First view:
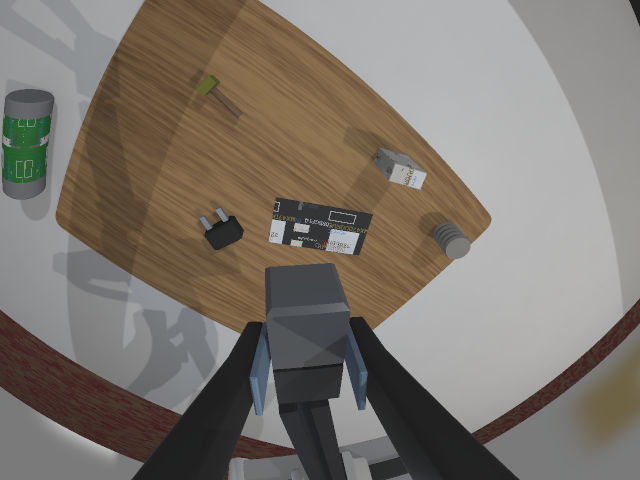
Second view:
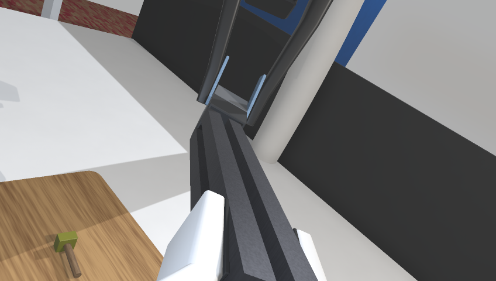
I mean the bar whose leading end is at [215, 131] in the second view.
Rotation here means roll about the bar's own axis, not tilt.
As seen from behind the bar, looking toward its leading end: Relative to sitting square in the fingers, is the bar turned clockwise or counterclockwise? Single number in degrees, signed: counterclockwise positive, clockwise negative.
0
